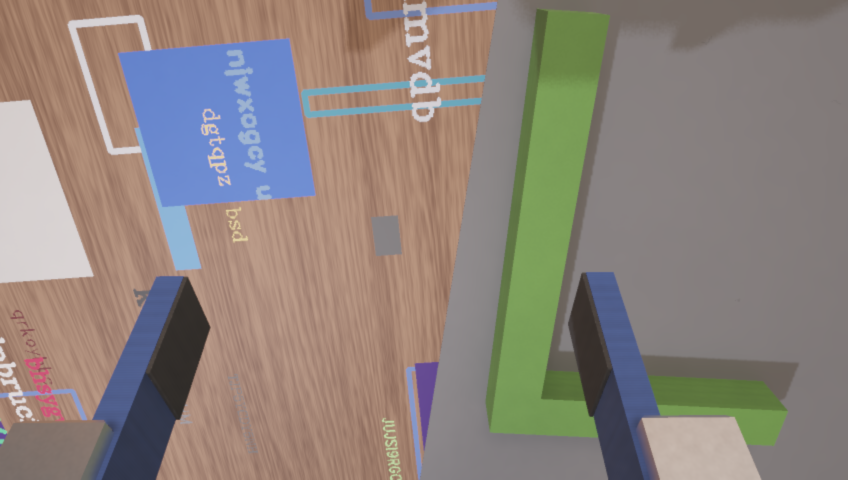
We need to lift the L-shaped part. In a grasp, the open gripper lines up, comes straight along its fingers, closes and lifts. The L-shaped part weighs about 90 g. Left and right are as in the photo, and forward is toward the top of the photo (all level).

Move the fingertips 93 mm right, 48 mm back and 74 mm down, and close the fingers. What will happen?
A finger hits the L-shaped part on the way in.

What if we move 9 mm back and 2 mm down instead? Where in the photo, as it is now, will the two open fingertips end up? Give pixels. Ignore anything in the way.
(209, 328) and (568, 325)

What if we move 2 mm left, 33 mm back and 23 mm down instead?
(239, 357) and (537, 354)

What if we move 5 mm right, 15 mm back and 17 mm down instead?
(249, 316) and (572, 313)

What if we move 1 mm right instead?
(204, 302) and (578, 299)
